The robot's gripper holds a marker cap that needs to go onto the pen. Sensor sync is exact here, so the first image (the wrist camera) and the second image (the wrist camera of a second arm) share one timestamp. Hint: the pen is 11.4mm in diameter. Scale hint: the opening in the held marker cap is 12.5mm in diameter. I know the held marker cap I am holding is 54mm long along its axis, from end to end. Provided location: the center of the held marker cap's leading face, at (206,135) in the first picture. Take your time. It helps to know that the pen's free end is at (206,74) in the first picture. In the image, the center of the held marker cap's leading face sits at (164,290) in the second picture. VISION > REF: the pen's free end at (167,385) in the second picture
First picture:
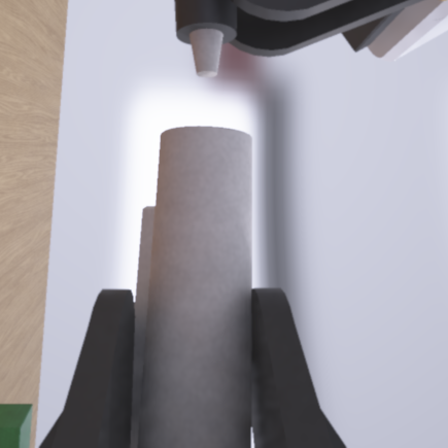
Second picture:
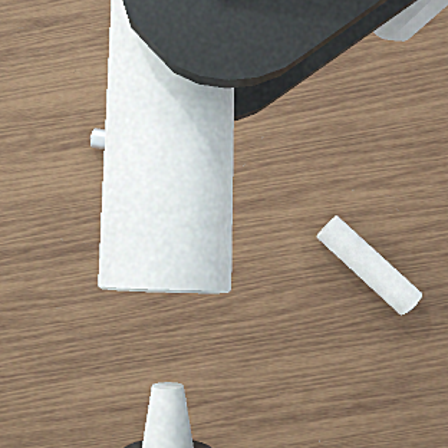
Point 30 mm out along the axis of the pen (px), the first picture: (209,271)
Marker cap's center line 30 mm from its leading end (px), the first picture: (198,352)
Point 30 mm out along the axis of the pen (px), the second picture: (167,112)
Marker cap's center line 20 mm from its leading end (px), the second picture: (170,113)
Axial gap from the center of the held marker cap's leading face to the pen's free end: 10 mm
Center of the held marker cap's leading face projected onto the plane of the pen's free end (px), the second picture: (164,385)
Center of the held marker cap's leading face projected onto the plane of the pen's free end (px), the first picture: (205,75)

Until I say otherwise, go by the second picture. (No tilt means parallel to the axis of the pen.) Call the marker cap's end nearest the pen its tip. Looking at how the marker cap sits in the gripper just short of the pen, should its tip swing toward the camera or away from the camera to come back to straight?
Its tip should swing 3° away from the camera.

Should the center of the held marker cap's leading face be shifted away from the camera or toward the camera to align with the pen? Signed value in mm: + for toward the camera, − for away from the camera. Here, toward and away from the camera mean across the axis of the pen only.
0
